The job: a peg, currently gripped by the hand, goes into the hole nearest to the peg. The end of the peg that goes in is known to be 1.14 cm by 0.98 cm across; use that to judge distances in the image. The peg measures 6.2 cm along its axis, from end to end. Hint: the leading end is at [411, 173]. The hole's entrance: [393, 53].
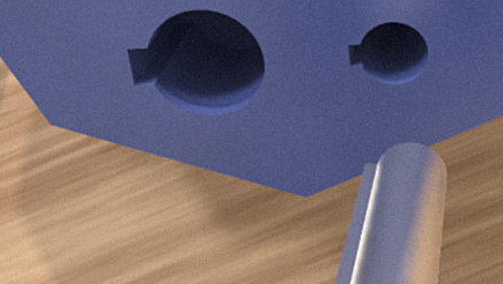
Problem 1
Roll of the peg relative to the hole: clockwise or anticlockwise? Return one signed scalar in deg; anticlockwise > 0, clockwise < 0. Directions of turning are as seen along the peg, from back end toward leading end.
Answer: -3.4
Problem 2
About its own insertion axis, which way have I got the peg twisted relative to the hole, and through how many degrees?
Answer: Clockwise, through 3.4 degrees.
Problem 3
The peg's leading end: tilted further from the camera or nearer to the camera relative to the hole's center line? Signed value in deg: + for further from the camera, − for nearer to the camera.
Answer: 1.0
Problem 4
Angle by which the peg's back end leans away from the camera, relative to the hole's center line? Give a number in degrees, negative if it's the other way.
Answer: -1.0
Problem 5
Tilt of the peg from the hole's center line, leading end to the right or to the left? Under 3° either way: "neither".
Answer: right
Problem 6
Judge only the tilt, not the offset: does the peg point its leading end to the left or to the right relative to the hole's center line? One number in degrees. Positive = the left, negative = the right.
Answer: -4.5
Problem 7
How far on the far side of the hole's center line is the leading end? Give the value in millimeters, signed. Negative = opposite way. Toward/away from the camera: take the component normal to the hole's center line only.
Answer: 7.4
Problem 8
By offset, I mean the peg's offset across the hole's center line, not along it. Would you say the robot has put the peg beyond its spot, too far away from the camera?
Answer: Yes
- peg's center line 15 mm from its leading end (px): [401, 239]
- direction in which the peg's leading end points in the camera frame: [0.07, -0.36, 0.93]
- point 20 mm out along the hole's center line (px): [389, 115]
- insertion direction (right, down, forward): [-0.01, -0.38, 0.93]
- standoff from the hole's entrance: 22.9 mm
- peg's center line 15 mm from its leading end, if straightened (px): [410, 241]
